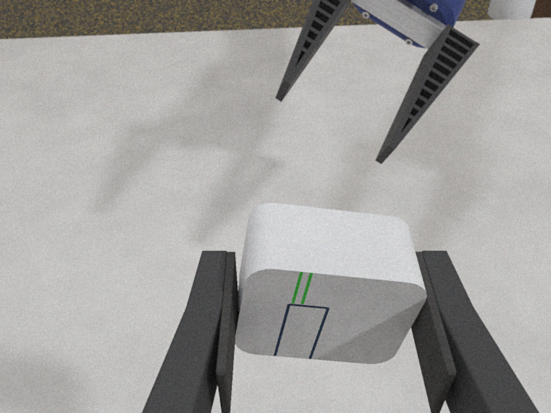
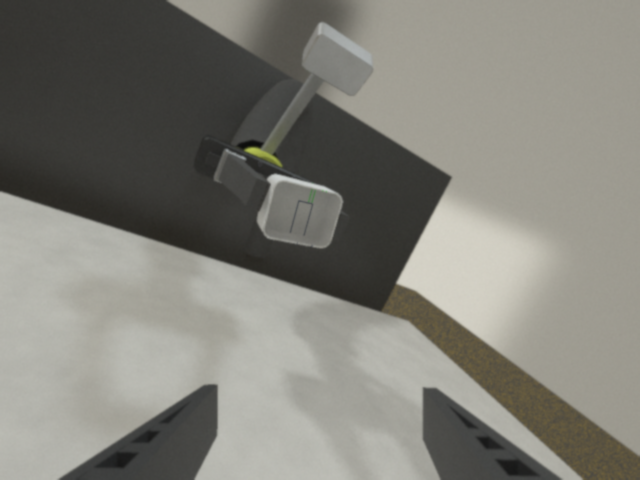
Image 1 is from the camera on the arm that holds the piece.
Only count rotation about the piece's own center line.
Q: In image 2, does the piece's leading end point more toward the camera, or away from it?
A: toward
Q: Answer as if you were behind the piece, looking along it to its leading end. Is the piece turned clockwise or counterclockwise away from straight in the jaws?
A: clockwise
